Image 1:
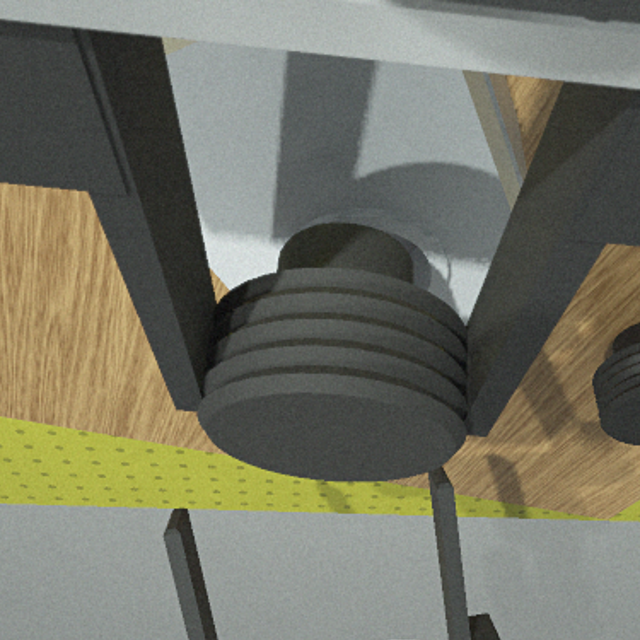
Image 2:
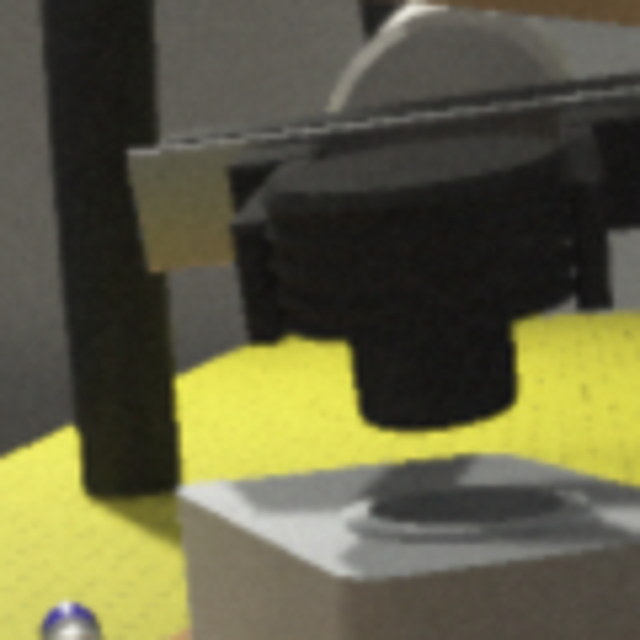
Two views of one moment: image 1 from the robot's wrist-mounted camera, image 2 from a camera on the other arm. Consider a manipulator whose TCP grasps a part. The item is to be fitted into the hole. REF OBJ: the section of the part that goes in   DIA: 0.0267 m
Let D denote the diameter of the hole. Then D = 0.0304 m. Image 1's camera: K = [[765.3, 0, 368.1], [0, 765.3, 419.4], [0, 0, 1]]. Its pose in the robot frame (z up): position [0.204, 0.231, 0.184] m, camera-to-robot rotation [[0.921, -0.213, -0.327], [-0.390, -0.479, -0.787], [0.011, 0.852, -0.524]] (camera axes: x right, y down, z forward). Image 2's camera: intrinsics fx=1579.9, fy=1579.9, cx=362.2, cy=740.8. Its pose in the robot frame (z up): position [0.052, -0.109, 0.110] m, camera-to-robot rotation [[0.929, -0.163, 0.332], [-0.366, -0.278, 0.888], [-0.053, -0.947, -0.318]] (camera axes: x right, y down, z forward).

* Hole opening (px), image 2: (466, 505)
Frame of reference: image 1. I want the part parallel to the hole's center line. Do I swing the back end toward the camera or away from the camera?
Toward
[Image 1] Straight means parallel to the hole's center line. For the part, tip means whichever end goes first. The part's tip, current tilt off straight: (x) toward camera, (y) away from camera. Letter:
x
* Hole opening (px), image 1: (364, 278)
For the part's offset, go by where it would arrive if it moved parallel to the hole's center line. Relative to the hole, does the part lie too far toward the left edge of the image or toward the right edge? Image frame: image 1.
It lies too far toward the left edge.
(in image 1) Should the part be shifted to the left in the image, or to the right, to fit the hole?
It should be shifted to the right.
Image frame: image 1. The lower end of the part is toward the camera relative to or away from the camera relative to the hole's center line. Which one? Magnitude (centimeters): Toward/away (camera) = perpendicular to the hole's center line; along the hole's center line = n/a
1.9 cm toward
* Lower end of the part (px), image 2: (438, 409)
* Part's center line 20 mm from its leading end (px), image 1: (338, 353)
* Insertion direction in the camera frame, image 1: [-0.01, -0.85, 0.52]
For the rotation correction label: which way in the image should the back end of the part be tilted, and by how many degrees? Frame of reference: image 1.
Right, 4°
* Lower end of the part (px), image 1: (346, 262)
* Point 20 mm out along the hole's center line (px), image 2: (462, 372)
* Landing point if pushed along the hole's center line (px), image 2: (441, 486)
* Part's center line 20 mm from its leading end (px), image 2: (425, 284)
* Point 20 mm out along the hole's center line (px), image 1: (365, 349)
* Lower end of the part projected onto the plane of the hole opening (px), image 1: (347, 216)
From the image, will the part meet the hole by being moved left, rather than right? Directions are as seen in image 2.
No
